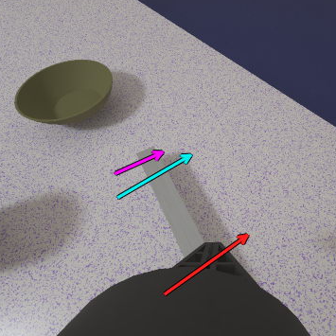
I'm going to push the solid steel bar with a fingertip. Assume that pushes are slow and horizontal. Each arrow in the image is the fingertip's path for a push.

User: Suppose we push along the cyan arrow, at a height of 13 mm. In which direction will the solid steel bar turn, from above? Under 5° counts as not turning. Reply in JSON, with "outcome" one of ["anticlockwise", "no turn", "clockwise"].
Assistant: {"outcome": "clockwise"}
